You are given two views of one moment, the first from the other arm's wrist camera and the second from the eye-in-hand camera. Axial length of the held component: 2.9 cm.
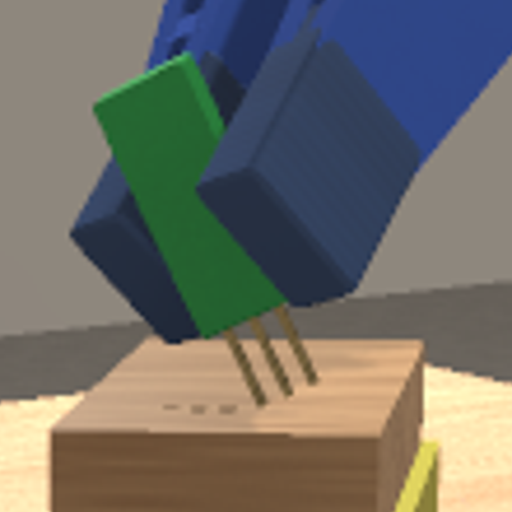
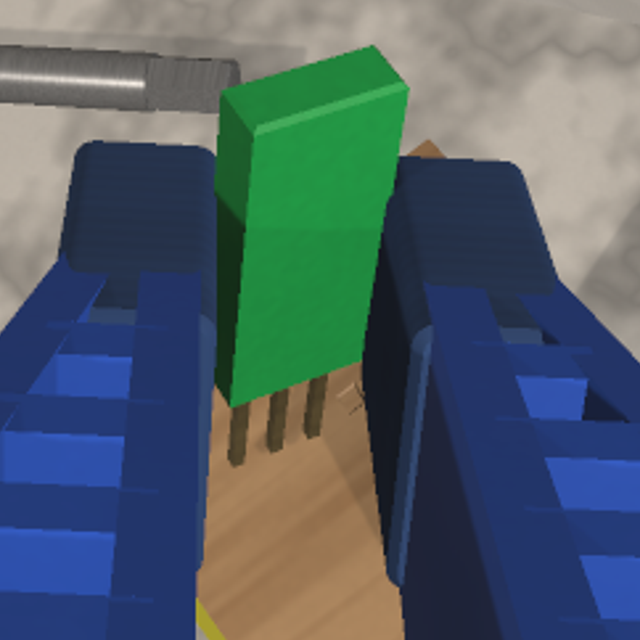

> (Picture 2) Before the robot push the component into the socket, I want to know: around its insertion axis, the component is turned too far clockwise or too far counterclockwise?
Too far clockwise
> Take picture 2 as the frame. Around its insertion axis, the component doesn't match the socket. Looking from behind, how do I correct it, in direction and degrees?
Counter-clockwise by 6°
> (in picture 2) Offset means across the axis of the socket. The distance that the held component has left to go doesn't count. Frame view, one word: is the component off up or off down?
down
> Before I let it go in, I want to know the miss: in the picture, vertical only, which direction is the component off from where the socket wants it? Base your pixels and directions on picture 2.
Down
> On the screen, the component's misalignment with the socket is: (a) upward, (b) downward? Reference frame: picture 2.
(b) downward
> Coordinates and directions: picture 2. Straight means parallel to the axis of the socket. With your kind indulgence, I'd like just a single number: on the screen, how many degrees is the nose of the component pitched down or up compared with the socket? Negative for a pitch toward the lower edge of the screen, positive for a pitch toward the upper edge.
-21°
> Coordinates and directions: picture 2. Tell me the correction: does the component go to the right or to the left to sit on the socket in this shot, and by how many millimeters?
To the right, 6.7 millimeters
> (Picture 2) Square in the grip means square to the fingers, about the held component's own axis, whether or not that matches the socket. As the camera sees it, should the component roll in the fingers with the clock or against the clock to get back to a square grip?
with the clock
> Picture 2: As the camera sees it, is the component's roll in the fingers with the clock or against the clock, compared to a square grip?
against the clock
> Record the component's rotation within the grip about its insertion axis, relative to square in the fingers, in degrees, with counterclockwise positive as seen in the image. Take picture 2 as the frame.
+28°
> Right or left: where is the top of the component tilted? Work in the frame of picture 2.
right
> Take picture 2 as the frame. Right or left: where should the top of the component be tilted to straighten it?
left
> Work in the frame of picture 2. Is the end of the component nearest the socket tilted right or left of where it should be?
left
